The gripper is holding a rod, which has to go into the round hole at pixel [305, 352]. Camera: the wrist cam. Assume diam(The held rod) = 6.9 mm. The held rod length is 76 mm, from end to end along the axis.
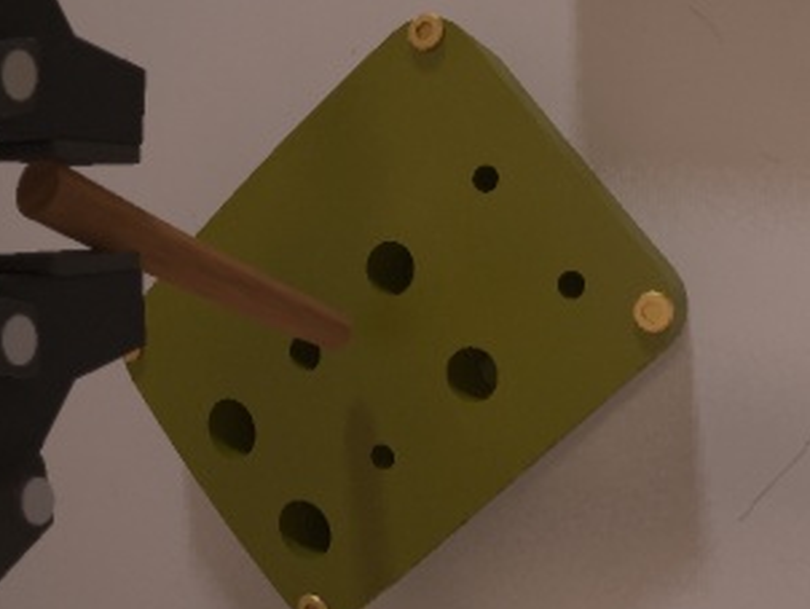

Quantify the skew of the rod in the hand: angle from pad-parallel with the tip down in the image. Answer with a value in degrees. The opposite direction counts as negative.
18
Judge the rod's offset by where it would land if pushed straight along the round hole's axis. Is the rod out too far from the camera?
No
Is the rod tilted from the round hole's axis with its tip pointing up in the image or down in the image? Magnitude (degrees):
13° down
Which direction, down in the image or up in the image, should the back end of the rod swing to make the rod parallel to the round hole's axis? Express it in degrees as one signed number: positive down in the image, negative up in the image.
13
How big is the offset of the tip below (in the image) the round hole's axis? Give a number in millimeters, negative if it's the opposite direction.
-3.2
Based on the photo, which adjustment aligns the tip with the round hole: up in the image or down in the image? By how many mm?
3.2 mm down
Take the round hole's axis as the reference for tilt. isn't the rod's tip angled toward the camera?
no
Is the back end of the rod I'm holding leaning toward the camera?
Yes.
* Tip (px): (334, 331)
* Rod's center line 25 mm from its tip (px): (263, 299)
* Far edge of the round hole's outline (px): (289, 354)
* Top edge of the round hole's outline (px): (302, 333)
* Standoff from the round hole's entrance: 8.2 mm
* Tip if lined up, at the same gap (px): (282, 355)
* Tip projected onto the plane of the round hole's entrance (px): (355, 328)
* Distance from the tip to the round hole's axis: 12.2 mm
